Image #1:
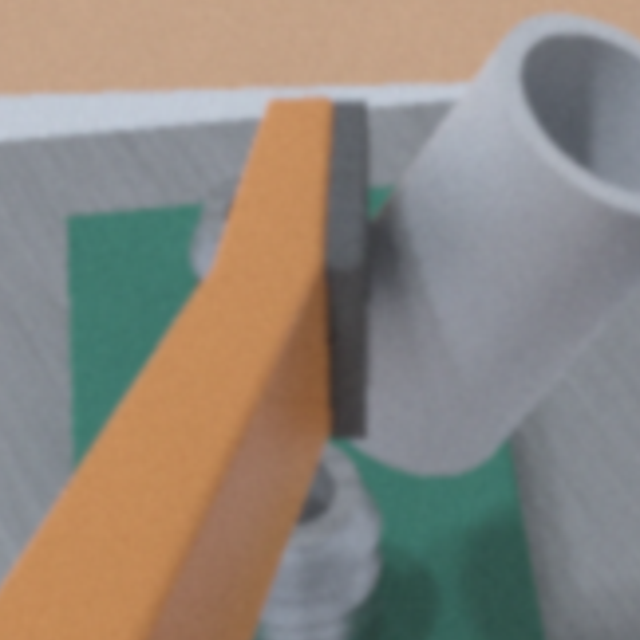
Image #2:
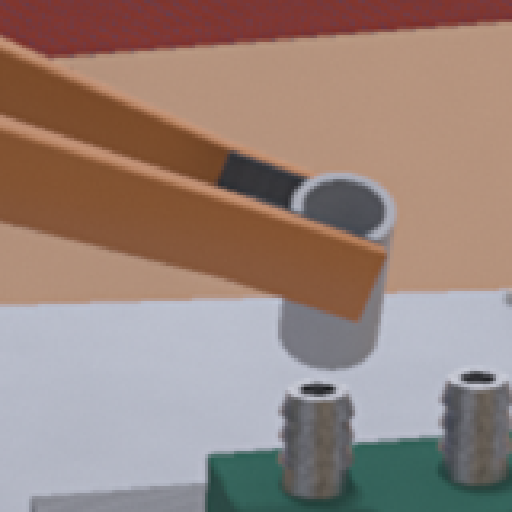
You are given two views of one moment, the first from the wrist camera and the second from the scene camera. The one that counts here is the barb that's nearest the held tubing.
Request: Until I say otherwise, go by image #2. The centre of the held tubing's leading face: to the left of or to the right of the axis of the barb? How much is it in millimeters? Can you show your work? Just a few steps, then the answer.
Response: Lower end at (327, 334), barb at (317, 389)
Gap along the axis ≈ 12.7 mm
Pushed straight on, it lands at (326, 406)
Its miss has a component of 9.1 px right
Scale that way ≈ 6.01 px/mm
Offset = 9.1 / 6.01 = 1.5 mm
Answer: 1.5 mm right
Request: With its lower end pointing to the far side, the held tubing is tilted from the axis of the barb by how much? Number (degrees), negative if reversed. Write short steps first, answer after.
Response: If it were straight, the held tubing would be seen about 70° from end-on
It's seen about 43° from end-on
Its top leans 70 - 43 = 27° to the near side, so its lower end points to the far side
Answer: 27
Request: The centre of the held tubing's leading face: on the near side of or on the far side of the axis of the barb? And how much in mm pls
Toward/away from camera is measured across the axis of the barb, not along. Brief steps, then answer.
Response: Image #2: lower end at (327, 334), barb at (317, 389)
Image #1: lower end at (401, 378), barb at (293, 490)
Let g be the gap along the axis, d the offset away from image #2's camera, and s the offset to the right in image #2
s ≈ 1.5 mm
In image #2 it looks 9.1 mm out along the axis: 0.94 g + 0.35 d = 9.1
In image #1 it looks 8.2 mm across the axis (right is positive): -0.98 d + 0.22 s = 8.2
Solving: g = 12.7 mm, d = -8.0 mm
Answer: 8.0 mm to the near side
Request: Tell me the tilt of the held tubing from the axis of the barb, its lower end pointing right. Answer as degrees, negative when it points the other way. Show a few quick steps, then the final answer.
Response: Lower end at (327, 334)
20 mm back along its center line: (338, 250)
If it were straight, that would be at (330, 219)
The difference has a component of 9.1 px right
At about 6.21 px/mm, that's 9.1 / 6.21 = 1.5 mm
Its top leans asin(1.5 / 20) = 4° that way, so its lower end points left
Answer: -4
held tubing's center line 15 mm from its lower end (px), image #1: (502, 251)
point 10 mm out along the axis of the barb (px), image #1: (286, 408)
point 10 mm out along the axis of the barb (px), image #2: (318, 333)
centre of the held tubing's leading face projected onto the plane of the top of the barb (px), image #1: (403, 484)
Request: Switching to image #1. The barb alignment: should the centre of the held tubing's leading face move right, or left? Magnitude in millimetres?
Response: 8.2 mm left
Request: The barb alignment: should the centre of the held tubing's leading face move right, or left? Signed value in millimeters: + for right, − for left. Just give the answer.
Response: -8.2
